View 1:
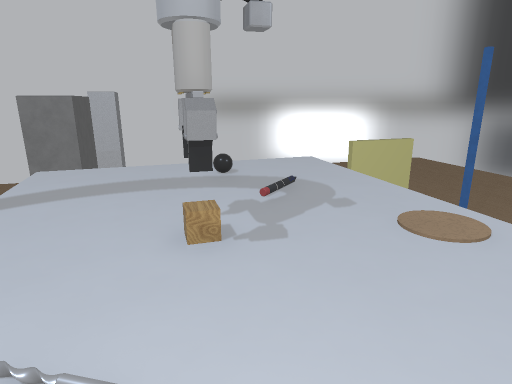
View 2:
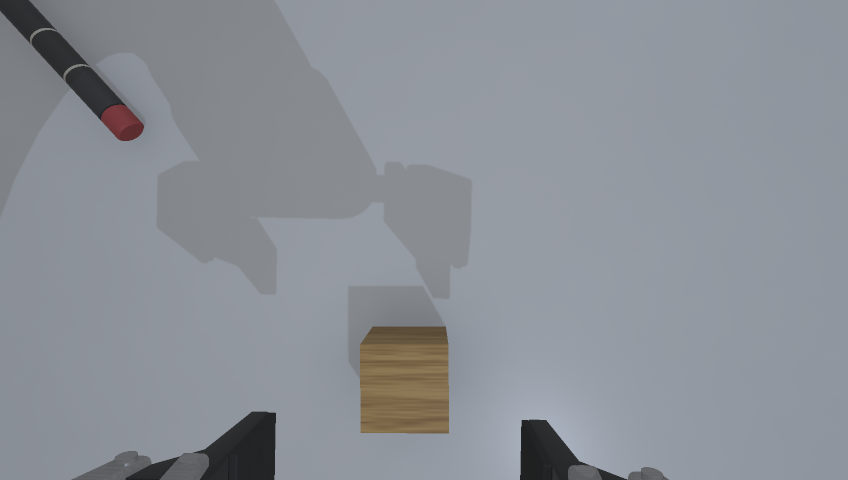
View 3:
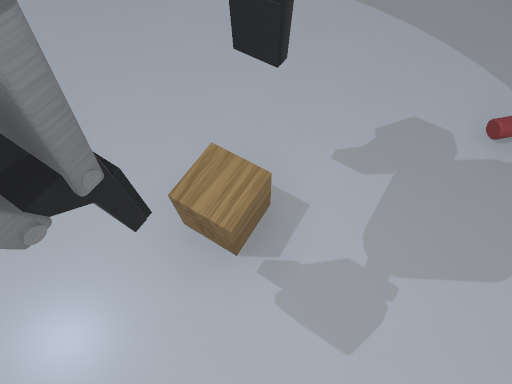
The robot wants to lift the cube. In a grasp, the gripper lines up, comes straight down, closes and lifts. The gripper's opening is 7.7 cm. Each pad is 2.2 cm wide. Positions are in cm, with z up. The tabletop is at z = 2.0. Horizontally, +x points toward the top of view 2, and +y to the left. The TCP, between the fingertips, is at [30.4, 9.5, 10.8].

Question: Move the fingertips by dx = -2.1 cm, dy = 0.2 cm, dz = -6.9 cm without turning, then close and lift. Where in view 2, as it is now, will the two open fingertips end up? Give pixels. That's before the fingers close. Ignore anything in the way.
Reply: [325, 421] and [486, 425]

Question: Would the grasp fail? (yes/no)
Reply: no
